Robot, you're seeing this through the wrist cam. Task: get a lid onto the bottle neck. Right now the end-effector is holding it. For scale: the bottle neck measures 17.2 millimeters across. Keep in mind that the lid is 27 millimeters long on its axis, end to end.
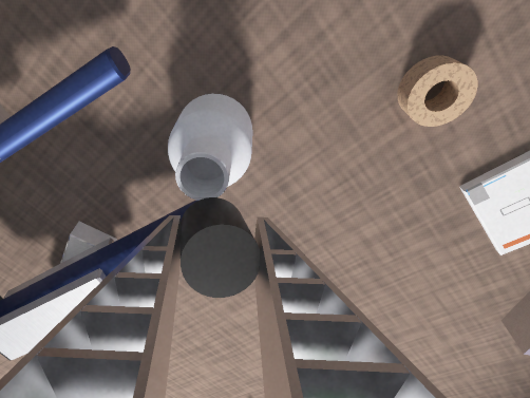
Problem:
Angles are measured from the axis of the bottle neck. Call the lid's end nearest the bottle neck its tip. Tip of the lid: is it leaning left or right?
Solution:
Left.
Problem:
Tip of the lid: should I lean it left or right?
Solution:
Right.
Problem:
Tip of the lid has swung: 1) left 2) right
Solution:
1
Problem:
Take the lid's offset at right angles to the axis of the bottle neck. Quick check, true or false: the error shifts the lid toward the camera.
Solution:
False
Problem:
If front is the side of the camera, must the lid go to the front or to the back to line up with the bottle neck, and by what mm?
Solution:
To the front, 14.3 mm.
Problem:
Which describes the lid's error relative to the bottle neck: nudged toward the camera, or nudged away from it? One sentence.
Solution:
It's nudged away from the camera.
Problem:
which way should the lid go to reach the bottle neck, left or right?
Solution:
left
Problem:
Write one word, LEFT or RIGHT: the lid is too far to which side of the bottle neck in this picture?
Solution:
RIGHT
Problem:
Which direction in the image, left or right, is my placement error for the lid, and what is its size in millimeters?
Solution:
Right, 6.7 mm
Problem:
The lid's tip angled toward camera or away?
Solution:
away
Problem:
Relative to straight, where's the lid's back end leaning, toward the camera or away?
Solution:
It's leaning toward the camera.
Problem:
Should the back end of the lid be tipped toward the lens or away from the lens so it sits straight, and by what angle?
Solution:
Away from the lens, 18°
